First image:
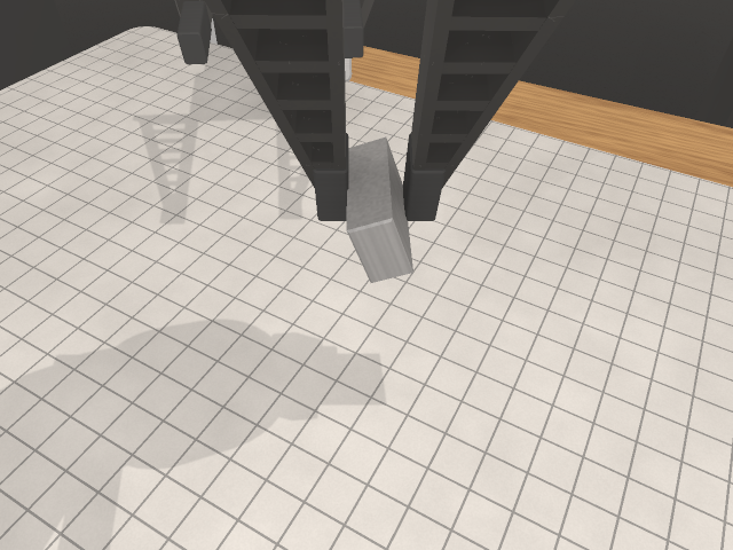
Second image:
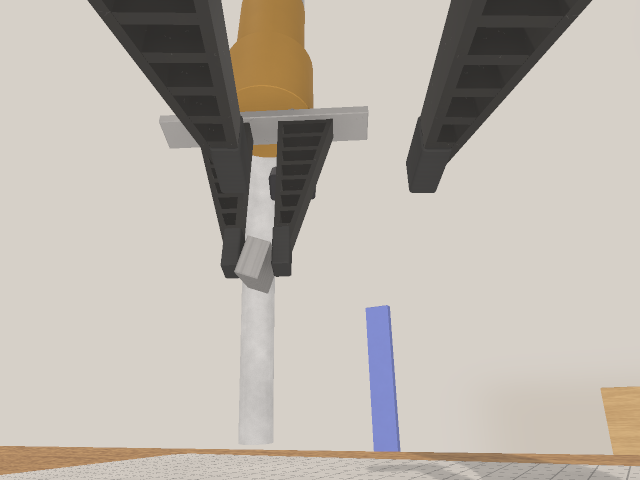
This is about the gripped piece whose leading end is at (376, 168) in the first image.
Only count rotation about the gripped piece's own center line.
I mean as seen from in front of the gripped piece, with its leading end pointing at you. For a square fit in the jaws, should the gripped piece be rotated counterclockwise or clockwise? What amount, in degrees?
Counterclockwise, 19°
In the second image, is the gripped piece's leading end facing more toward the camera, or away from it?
Toward
